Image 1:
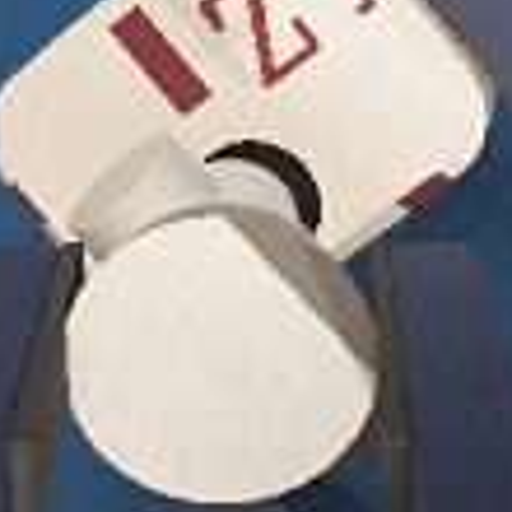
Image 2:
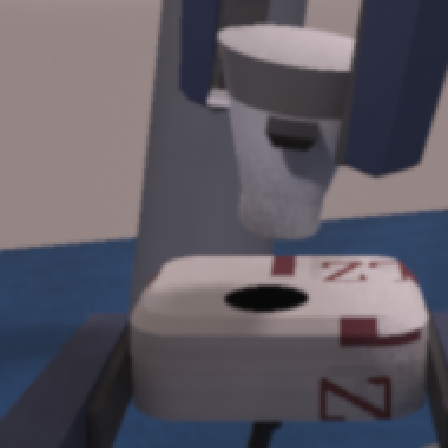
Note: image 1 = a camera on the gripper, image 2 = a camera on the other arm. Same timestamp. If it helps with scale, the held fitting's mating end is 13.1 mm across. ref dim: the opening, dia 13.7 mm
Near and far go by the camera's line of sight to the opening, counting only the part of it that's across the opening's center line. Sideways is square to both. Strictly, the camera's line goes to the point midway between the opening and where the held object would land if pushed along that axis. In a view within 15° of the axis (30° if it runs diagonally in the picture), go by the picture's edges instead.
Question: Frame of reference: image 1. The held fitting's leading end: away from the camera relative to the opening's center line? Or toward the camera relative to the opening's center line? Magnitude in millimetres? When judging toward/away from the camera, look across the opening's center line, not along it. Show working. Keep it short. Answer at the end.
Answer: Image 1: tip at (230, 221), opening at (255, 203)
Image 2: tip at (278, 222), opening at (266, 298)
Let g be the gap along the axis, d the offset away from image 1's camera, and s the offset to the right in image 1
s ≈ -1.3 mm
In image 1 it looks 2.7 mm out along the axis: 0.42 g + 0.91 d + 0.01 s = 2.7
In image 2 it looks 11.9 mm out along the axis: 0.95 g - 0.09 d - 0.31 s = 11.9
Solving: g = 11.9 mm, d = -2.5 mm
So: 2.5 mm toward
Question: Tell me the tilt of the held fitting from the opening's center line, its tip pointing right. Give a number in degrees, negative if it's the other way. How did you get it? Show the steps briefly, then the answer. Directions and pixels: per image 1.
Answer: Tip at (230, 221)
20 mm back along its center line: (223, 314)
If it were straight, that would be at (176, 309)
The difference has a component of 43.5 px right
At about 11.72 px/mm, that's 43.5 / 11.72 = 3.7 mm
Its back end leans asin(3.7 / 20) = 11° that way, so its tip points left
So: -11
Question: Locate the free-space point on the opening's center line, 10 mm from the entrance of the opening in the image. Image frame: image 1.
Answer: (233, 241)
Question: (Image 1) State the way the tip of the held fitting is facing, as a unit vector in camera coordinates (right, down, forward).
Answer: [0.00, -0.29, 0.96]
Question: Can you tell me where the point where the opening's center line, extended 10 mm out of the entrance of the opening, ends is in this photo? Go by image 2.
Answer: (265, 237)
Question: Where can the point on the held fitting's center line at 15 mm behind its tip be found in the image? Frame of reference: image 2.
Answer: (291, 134)
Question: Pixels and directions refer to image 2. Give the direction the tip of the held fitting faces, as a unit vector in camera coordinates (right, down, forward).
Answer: [-0.15, 0.93, 0.35]
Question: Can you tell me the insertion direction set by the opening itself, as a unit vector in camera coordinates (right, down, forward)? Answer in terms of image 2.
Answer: [0.00, 0.98, 0.21]
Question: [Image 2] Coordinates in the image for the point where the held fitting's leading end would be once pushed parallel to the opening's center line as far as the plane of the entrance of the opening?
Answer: (279, 293)
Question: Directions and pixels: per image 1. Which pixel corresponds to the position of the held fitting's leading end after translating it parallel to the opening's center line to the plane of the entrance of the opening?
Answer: (256, 177)
